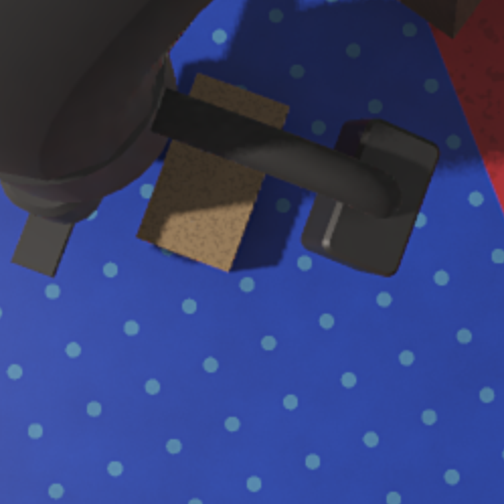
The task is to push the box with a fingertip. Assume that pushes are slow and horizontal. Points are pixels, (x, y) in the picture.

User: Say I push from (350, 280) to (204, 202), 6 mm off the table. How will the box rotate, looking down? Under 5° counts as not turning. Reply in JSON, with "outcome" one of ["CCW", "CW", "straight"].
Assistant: {"outcome": "CW"}
